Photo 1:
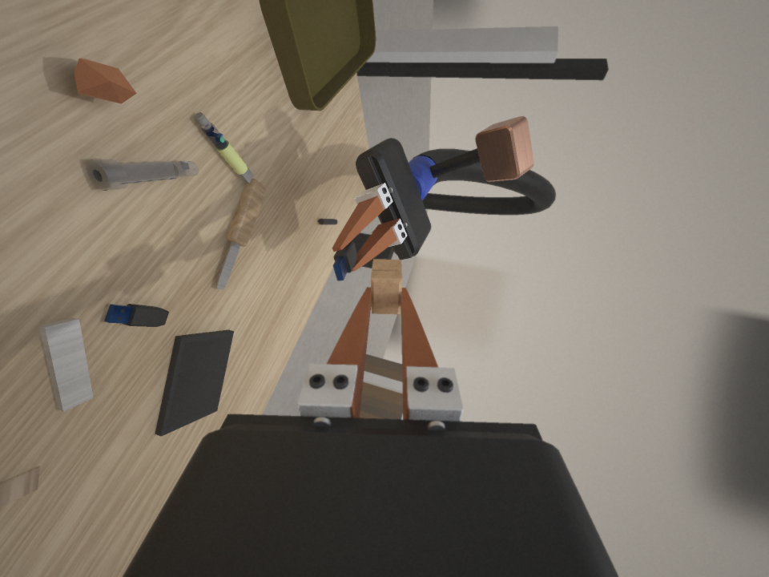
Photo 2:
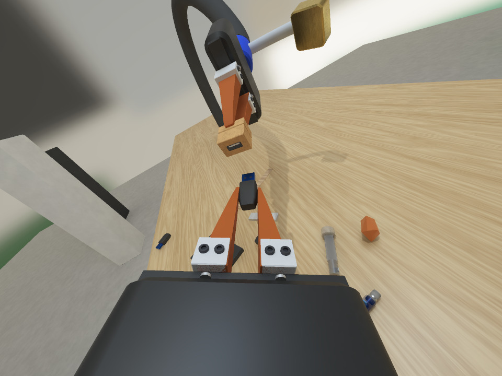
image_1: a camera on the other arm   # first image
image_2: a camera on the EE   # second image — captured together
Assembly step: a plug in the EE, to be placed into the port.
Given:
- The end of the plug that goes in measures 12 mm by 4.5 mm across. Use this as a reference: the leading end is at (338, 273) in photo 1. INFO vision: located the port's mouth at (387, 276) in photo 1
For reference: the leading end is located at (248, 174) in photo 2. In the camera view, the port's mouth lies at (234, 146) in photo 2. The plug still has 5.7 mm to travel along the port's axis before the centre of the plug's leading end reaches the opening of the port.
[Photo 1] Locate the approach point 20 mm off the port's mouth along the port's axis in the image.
(387, 261)
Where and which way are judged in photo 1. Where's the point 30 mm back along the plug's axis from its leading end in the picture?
(348, 252)
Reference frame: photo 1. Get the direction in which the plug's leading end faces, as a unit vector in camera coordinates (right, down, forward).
[-0.11, 0.54, -0.83]
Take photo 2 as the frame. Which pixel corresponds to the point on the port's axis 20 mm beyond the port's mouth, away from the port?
(233, 163)
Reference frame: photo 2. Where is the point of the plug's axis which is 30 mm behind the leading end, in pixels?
(248, 200)
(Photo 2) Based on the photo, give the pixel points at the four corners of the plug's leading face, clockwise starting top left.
(241, 174), (254, 172), (255, 175), (243, 177)
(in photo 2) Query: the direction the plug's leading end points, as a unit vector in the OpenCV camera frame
[0.01, -0.76, 0.66]
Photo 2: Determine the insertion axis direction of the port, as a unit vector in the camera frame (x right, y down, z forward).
[-0.02, -0.80, 0.60]
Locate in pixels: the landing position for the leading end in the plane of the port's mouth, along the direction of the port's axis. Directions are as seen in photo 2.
(248, 170)
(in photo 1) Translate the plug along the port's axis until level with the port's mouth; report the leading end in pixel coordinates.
(336, 277)
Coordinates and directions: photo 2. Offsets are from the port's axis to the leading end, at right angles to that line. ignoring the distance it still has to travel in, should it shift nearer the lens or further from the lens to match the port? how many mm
nearer the lens, 29.2 mm
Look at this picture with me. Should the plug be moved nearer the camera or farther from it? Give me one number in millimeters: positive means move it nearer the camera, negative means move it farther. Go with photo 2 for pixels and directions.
+29.2 mm
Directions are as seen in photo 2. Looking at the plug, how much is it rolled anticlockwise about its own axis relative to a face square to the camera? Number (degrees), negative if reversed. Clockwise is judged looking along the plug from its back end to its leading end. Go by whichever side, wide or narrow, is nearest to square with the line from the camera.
16
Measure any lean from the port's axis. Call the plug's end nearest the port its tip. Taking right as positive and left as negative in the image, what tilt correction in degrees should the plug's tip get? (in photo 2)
-2°
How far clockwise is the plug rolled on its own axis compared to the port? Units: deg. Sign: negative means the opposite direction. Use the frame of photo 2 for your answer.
9
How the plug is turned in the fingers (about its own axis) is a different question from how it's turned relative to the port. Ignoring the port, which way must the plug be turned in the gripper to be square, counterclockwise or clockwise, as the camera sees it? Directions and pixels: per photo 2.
It must be turned clockwise in the gripper.
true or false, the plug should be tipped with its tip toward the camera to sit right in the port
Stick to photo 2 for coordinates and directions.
true
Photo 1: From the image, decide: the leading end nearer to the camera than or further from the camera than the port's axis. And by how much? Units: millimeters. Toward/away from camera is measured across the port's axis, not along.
Further, 7.9 mm
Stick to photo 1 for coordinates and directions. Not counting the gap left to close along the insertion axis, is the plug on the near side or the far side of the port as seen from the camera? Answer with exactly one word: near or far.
far
